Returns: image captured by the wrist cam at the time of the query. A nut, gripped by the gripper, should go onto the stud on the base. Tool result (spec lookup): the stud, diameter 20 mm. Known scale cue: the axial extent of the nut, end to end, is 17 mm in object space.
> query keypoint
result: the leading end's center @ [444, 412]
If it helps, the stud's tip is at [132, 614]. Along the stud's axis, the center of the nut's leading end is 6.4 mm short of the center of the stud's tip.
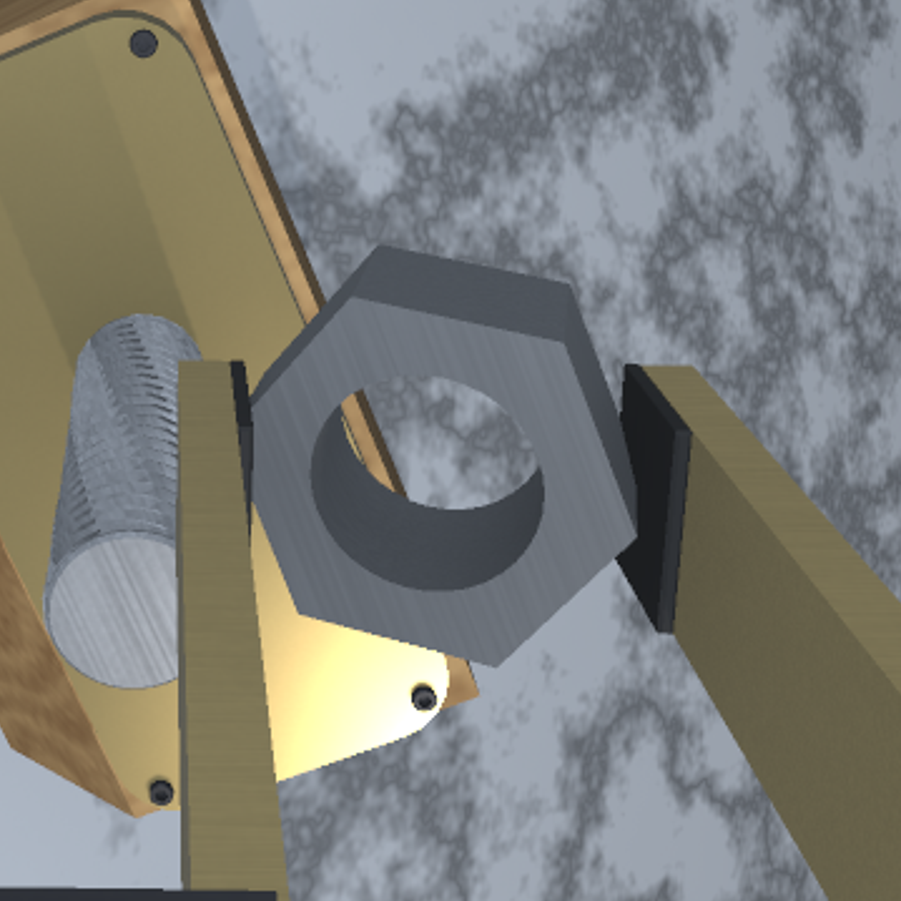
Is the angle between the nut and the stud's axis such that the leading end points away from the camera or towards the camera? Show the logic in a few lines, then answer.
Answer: Leading end at [444, 412]
10 mm back along its center line: [433, 453]
If it were straight, that would be at [463, 456]
The difference has a component of 5.9 px towards the camera
At about 9.77 px/mm, that's 5.9 / 9.77 = 0.6 mm
Its rear end leans asin(0.6 / 10) = 3° that way, so its leading end points away from the camera
So: Away

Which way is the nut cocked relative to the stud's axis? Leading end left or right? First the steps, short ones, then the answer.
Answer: Leading end at [444, 412]
10 mm back along its center line: [433, 453]
If it were straight, that would be at [463, 456]
The difference has a component of 29.0 px left
At about 10.73 px/mm, that's 29.0 / 10.73 = 2.7 mm
Its rear end leans asin(2.7 / 10) = 16° that way, so its leading end points right
So: Right

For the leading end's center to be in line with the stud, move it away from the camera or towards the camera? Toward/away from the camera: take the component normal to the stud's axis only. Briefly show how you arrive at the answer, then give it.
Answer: Leading end at [444, 412], stud at [132, 614]
Gap along the axis ≈ 6.4 mm
Pushed straight on, it lands at [433, 387]
Its miss has a component of 181.9 px towards the camera
Scale that way ≈ 8.59 px/mm
Offset = 181.9 / 8.59 = 21.2 mm
So: Away

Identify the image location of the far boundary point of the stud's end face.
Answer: [146, 686]

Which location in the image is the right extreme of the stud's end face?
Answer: [215, 602]

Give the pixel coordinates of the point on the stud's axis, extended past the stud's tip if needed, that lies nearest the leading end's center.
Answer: [131, 647]
